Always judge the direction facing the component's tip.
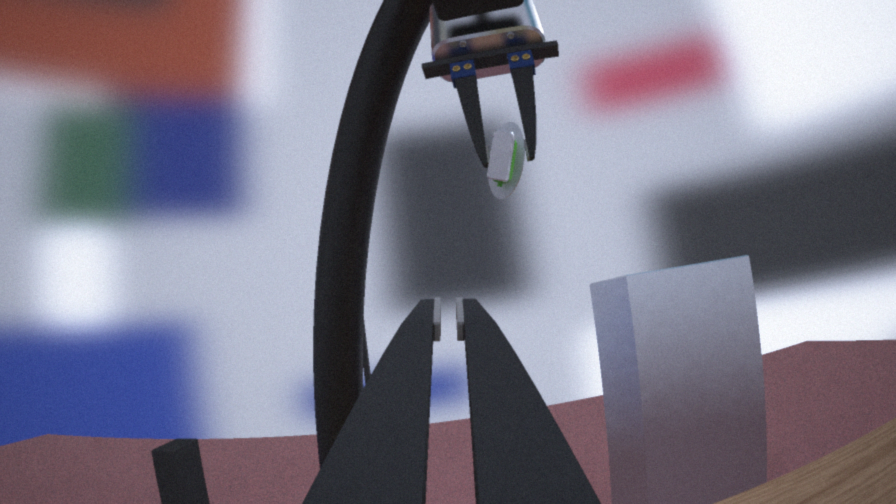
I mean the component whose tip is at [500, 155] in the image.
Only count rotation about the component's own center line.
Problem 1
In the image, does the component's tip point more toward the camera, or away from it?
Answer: toward

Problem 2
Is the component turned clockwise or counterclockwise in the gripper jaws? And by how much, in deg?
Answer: clockwise, 19°

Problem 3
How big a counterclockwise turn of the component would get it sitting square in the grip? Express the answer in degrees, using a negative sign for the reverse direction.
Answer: +19
